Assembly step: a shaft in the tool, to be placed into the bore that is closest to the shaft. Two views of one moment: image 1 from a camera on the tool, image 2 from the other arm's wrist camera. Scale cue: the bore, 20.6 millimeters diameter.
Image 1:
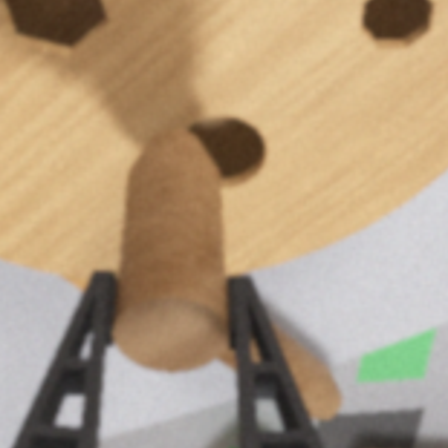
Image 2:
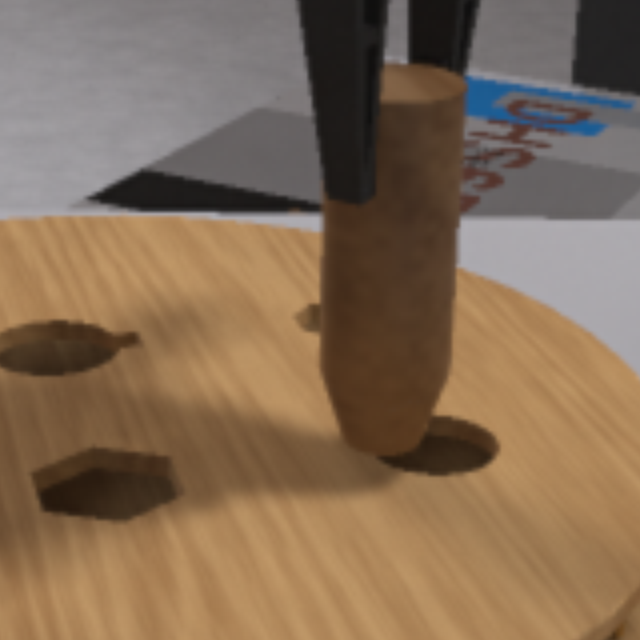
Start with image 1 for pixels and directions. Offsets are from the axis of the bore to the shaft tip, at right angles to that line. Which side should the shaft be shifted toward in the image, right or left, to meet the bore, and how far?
Right, 10.3 mm

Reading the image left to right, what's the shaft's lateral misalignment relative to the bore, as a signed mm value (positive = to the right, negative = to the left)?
-10.3 mm

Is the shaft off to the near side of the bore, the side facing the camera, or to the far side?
near

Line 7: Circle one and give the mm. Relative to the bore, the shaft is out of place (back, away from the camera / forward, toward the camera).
Forward, toward the camera, 4.2 mm
